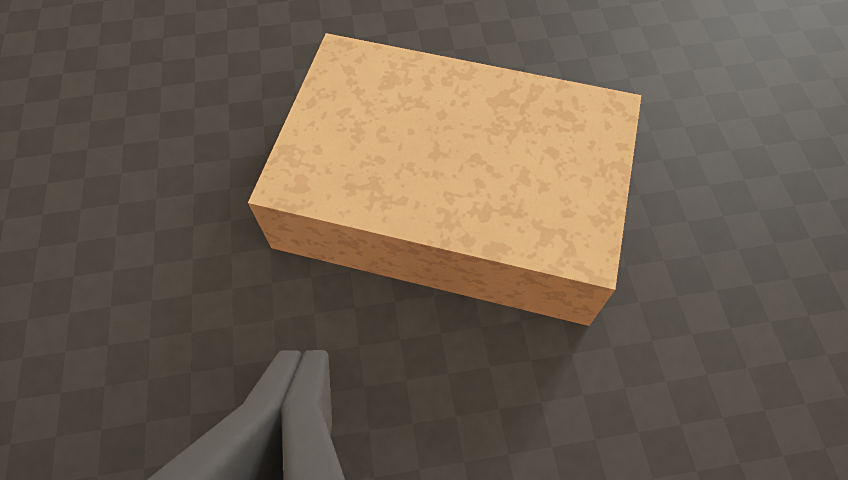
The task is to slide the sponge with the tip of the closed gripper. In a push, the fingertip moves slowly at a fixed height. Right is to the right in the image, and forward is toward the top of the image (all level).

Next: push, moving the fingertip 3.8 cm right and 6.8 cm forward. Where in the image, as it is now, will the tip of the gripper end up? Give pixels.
(450, 164)

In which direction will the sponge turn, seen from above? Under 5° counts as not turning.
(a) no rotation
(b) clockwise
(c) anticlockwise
b

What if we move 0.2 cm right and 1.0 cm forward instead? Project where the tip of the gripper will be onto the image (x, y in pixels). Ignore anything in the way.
(314, 352)

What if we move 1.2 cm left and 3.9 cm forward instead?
(274, 249)
